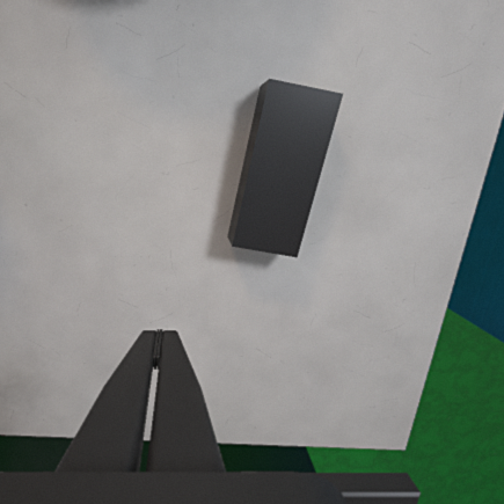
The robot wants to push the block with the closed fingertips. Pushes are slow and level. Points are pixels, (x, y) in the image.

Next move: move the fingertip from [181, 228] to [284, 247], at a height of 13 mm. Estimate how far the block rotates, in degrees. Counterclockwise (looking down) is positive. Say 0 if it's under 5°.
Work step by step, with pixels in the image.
In the image, it goes mostly right.
The center of mass is at [278, 173].
The push's line passes below the center of mass.
Pushing right, below the center of mass, turns it counterclockwise.
Answer: 38
